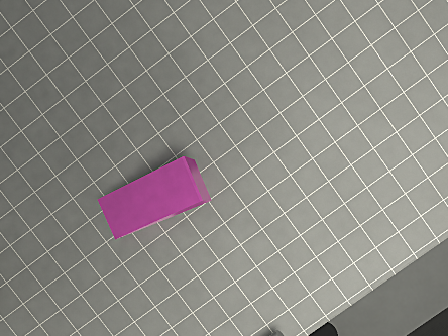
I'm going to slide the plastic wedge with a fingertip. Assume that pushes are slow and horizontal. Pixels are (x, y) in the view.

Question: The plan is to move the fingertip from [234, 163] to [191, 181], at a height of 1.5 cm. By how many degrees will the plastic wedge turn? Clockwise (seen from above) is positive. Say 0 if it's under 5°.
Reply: 0
